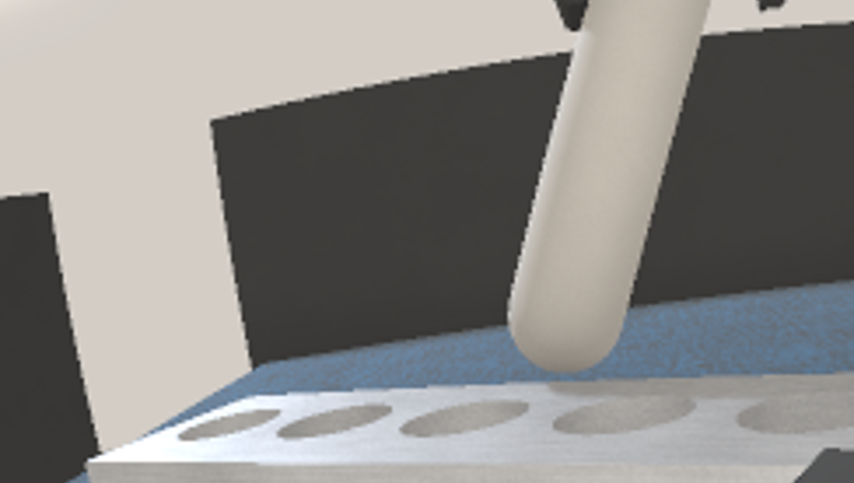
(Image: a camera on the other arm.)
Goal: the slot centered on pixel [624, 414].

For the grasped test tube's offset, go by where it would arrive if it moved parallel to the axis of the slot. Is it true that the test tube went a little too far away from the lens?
Yes
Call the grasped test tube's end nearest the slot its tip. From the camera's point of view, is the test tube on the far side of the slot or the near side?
The far side
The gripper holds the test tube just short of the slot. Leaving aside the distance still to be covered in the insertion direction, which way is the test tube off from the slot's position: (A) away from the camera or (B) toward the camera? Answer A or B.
A
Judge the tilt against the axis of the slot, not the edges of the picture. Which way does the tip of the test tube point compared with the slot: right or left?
Left
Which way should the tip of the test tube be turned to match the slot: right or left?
Right
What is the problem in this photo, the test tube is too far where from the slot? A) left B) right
A
